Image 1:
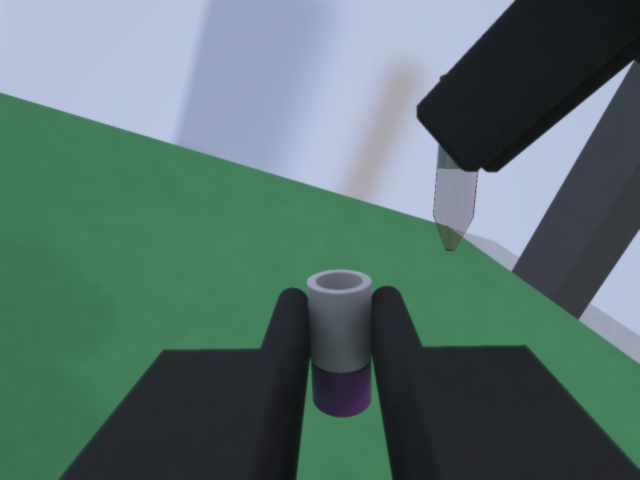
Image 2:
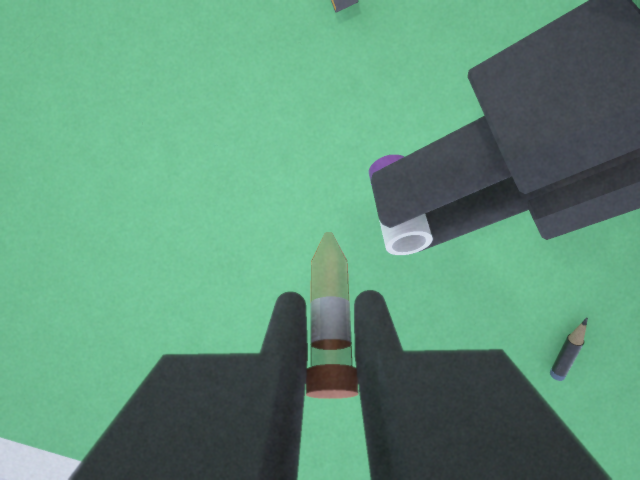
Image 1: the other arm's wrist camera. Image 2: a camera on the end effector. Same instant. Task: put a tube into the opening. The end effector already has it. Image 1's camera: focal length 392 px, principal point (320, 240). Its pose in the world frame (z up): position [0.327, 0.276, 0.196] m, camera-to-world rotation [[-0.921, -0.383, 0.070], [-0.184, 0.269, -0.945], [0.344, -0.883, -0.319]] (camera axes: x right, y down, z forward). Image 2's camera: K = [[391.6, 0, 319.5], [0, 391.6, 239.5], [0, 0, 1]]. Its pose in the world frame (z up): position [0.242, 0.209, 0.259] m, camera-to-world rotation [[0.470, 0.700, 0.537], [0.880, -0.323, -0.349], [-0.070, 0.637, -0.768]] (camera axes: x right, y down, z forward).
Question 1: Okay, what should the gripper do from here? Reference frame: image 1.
Tilt the tube's rear end 2.6° left and 5.6° toward the camera, pivoting on its tip. Move the tube 27.1 mm left and 16.9 mm toward the camera. Then guide it straight in.
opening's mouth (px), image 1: (339, 280)
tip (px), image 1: (449, 250)
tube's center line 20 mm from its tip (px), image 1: (456, 173)
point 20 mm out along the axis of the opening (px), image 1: (336, 197)
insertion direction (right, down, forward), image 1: [0.04, 0.96, 0.27]
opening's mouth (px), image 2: (409, 243)
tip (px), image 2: (328, 234)
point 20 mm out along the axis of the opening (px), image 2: (424, 300)
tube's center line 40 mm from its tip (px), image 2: (331, 380)
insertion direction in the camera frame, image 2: [-0.12, -0.86, 0.50]
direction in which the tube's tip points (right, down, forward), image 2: [-0.01, -0.86, 0.50]
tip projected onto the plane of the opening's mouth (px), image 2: (327, 225)
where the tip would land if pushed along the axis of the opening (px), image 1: (449, 261)
